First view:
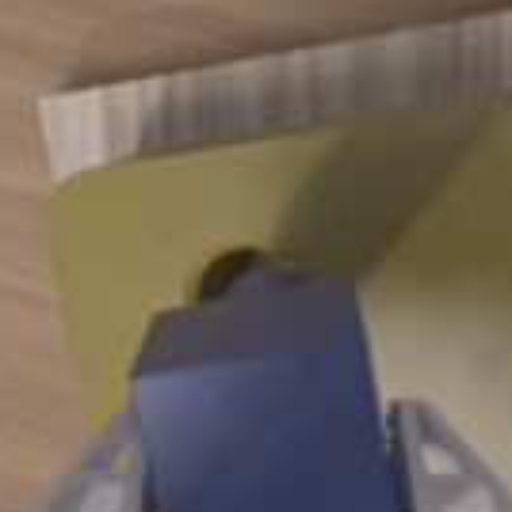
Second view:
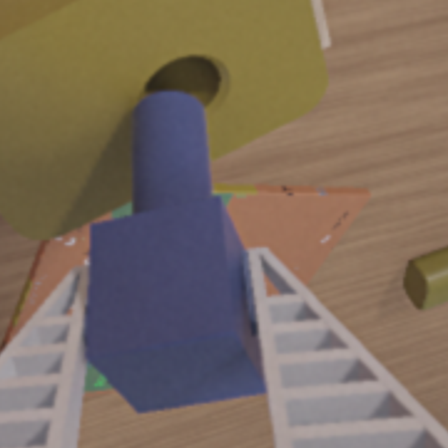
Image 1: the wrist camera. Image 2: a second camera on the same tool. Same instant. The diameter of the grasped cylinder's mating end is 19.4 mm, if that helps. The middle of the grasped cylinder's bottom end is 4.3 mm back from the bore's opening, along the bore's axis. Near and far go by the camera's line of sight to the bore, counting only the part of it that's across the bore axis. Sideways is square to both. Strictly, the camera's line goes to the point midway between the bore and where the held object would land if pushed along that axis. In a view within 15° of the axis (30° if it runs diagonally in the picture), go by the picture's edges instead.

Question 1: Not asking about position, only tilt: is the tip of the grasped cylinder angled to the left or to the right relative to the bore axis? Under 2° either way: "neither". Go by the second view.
Right

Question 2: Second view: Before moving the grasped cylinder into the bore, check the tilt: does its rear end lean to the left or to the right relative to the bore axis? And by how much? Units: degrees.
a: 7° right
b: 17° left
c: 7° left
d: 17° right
b

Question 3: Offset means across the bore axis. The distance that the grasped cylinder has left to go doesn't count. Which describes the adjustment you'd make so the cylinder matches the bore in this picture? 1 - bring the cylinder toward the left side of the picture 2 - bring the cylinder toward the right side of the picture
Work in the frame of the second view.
2

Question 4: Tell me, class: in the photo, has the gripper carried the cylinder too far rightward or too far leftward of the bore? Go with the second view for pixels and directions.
It has carried it too far leftward.
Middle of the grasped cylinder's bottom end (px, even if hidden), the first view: (272, 316)
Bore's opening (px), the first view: (247, 307)
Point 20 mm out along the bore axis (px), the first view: (209, 336)
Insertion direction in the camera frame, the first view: [0.31, -0.19, 0.93]
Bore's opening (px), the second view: (184, 94)
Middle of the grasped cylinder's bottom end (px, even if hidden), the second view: (167, 112)
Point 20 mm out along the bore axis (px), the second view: (212, 144)
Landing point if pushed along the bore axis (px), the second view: (162, 101)
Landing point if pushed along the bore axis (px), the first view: (279, 310)

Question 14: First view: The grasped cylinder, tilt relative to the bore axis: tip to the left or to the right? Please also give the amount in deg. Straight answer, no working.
18° left

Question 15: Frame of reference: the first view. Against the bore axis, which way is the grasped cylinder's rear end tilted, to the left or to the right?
Right
